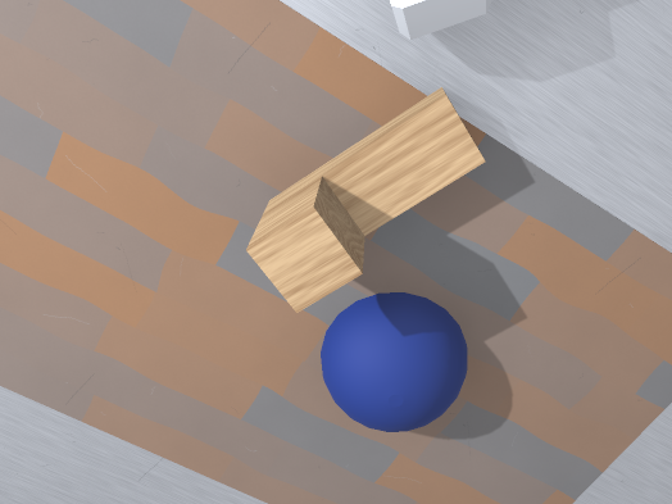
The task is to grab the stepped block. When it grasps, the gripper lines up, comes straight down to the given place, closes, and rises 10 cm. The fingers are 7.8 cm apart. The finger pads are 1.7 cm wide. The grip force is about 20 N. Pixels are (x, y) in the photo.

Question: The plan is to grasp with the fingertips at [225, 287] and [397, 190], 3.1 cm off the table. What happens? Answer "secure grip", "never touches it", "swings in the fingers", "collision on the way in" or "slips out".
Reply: secure grip
